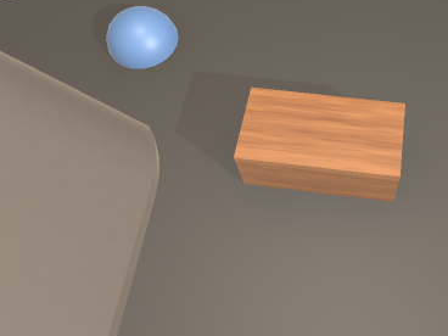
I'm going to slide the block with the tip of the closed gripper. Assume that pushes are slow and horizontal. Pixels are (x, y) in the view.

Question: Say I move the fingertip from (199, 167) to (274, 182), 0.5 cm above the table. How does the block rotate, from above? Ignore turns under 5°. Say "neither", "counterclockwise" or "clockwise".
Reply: counterclockwise
